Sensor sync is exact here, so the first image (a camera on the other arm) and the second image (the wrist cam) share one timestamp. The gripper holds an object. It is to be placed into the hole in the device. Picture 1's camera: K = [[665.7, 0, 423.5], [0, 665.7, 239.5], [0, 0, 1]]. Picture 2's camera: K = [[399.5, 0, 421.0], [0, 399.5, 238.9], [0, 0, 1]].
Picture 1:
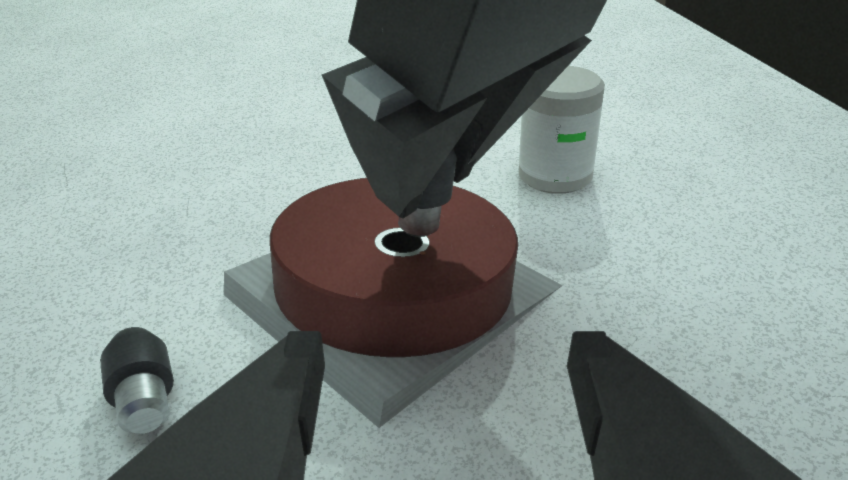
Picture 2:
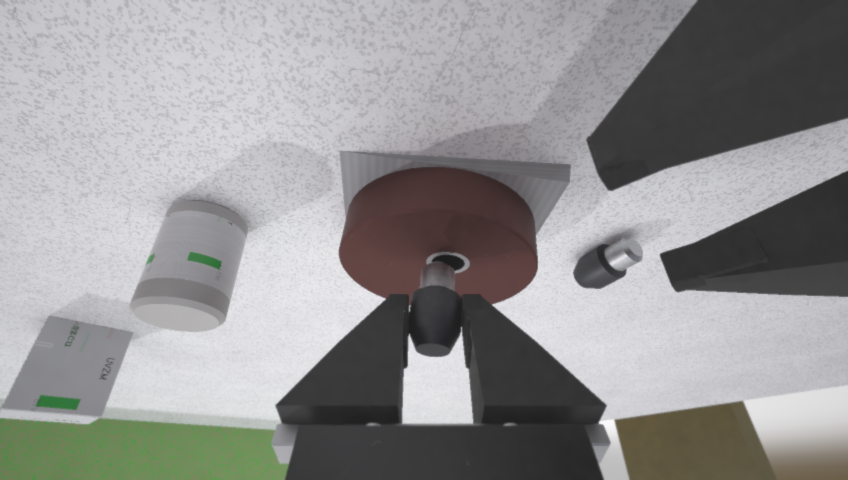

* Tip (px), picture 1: [418, 229]
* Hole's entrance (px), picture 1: [402, 241]
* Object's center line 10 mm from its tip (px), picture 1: [420, 203]
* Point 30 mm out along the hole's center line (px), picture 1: [404, 159]
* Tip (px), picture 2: [438, 268]
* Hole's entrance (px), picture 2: [448, 263]
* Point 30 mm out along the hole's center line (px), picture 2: [444, 332]
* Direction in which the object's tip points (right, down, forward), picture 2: [0.08, -0.80, 0.60]
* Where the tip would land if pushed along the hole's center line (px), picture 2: [439, 258]
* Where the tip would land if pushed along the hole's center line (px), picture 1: [417, 241]
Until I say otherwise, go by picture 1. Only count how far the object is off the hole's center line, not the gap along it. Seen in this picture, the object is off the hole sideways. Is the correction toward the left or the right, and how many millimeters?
Toward the left, 5.1 mm
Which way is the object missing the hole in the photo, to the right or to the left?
It's missing it to the right.
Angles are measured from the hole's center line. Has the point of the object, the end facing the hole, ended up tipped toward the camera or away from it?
Away from it
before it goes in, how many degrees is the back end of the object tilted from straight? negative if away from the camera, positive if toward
+3°
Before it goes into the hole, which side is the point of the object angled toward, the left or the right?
It's angled toward the left.
